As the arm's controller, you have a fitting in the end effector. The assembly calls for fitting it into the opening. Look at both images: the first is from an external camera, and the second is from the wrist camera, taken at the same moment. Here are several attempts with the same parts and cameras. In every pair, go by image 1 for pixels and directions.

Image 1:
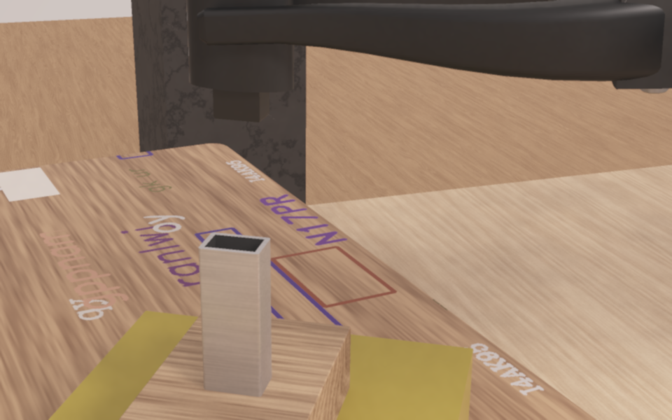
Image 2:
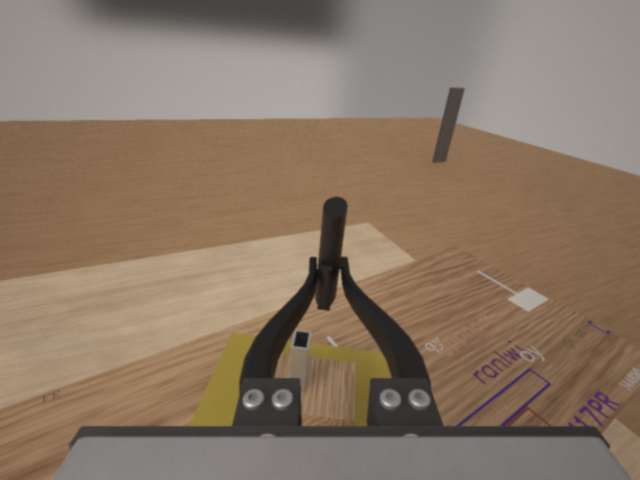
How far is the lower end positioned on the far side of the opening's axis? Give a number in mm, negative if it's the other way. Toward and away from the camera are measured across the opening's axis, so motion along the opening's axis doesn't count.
11

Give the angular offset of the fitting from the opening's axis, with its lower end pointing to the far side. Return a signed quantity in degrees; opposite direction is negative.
0

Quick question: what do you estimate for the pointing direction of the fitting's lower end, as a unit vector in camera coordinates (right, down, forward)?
[-0.01, 0.93, 0.36]

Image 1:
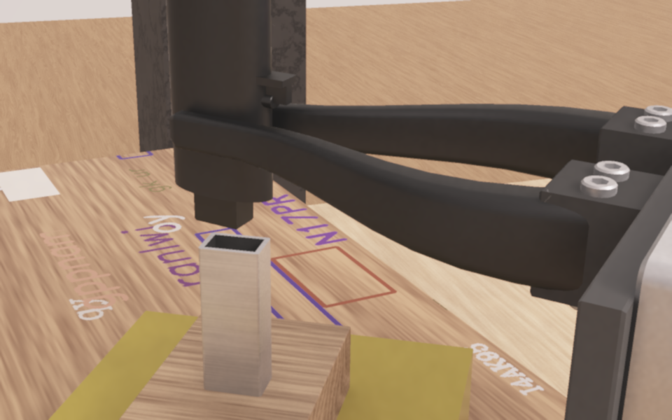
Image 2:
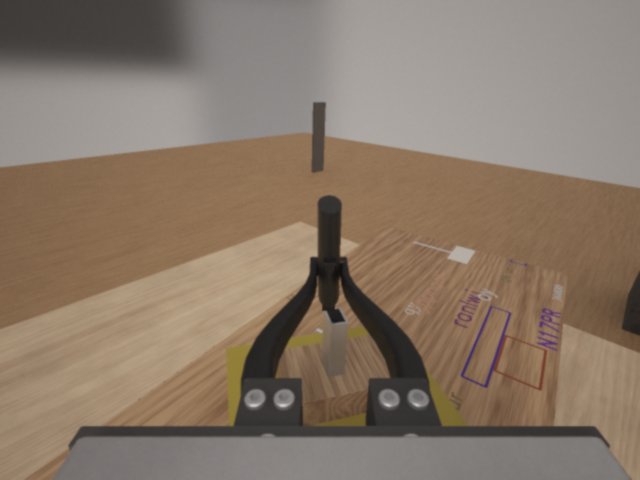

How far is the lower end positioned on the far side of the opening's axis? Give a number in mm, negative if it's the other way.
-4

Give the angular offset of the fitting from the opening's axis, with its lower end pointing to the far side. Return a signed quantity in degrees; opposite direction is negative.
2

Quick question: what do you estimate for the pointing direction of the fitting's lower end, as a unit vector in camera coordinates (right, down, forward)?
[-0.01, 0.92, 0.39]
